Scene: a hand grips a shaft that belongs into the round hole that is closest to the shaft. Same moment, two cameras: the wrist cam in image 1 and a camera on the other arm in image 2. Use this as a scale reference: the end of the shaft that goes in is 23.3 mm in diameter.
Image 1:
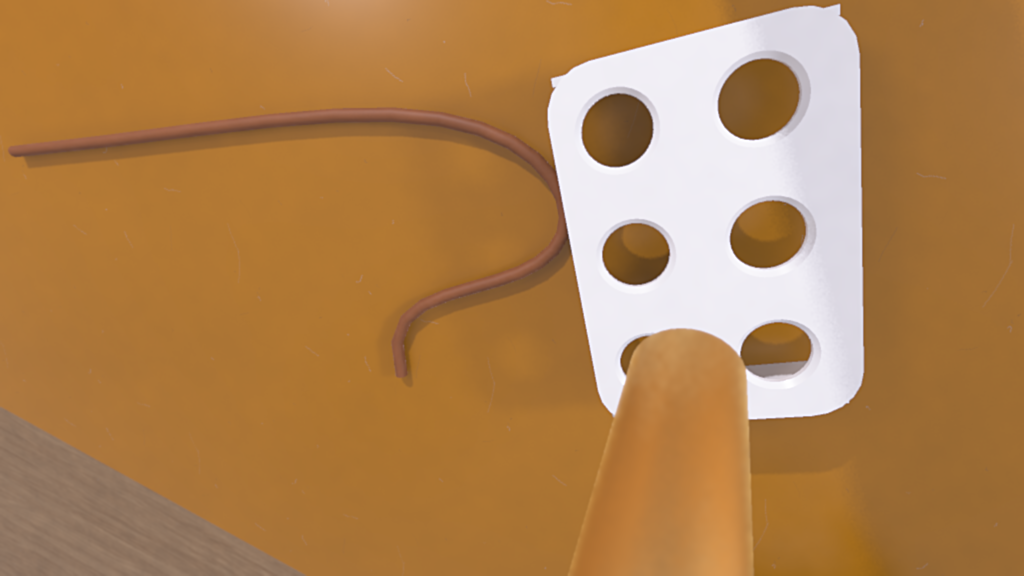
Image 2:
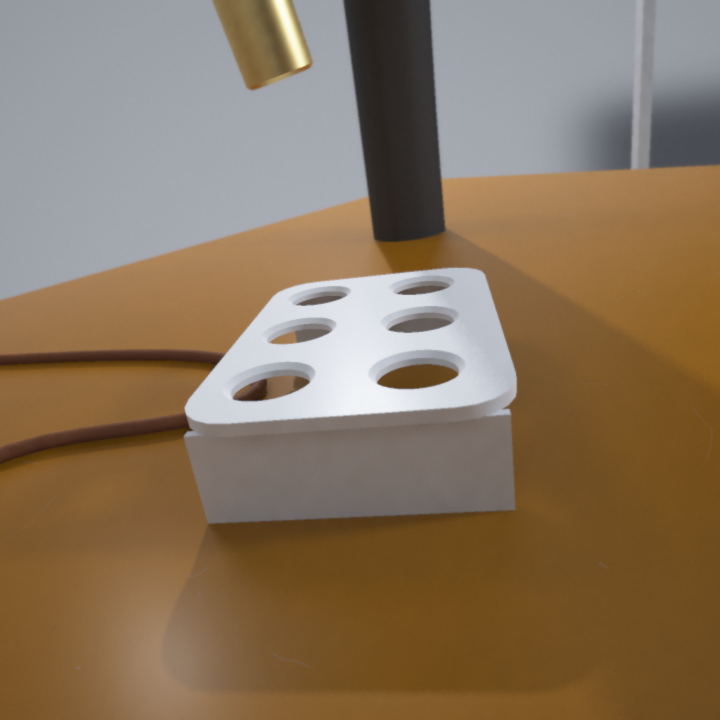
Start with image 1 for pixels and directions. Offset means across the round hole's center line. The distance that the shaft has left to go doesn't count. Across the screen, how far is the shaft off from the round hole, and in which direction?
10.2 mm to the right
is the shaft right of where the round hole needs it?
yes
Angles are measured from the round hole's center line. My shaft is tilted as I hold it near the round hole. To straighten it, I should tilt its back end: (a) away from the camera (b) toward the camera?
b
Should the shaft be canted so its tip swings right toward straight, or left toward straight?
Left
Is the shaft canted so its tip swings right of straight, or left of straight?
Right
